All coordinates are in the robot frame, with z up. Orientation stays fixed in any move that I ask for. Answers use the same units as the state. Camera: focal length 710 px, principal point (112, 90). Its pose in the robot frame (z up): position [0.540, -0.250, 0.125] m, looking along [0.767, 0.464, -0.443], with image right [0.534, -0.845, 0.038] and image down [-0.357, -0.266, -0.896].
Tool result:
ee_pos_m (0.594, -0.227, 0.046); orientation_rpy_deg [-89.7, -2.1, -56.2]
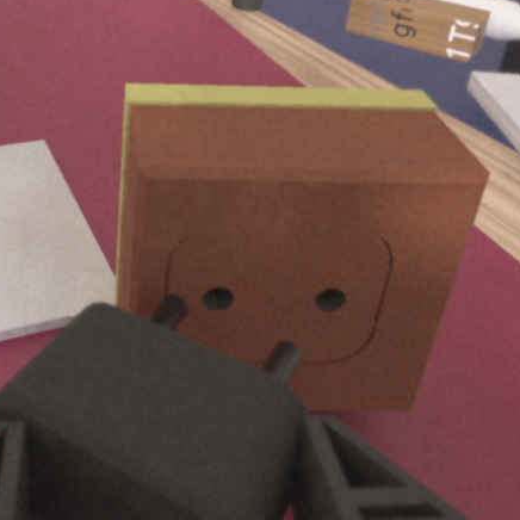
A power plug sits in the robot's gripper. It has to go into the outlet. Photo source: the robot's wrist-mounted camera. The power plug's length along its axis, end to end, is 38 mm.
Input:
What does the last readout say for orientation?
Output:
[-89.7, -2.1, -56.2]
